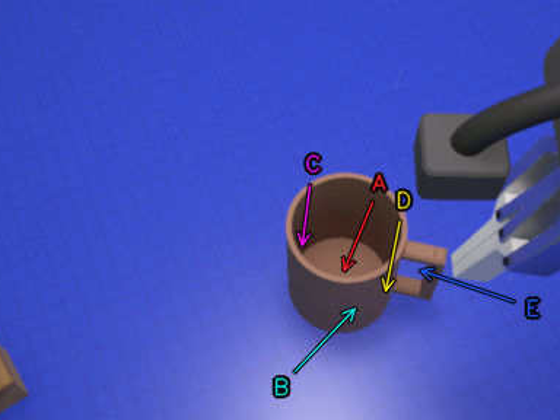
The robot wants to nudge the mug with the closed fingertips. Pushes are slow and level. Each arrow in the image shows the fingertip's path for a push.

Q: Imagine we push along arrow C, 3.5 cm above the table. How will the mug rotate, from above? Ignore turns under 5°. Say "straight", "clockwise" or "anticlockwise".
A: anticlockwise
